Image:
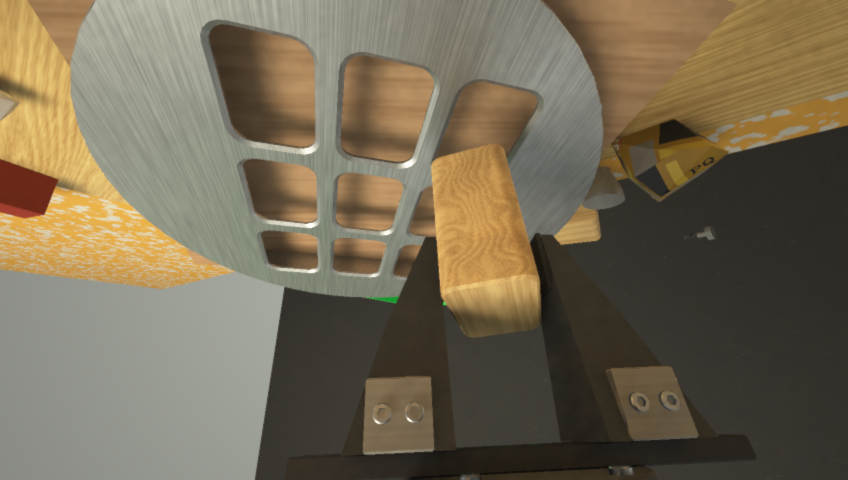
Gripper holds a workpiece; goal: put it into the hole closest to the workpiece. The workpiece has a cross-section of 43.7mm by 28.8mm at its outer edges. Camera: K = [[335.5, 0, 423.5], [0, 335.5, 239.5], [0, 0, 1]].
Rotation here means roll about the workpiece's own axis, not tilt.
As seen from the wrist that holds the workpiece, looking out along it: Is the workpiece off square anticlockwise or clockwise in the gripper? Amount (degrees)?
anticlockwise, 18°

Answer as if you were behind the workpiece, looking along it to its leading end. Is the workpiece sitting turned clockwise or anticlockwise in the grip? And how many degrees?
anticlockwise, 18°
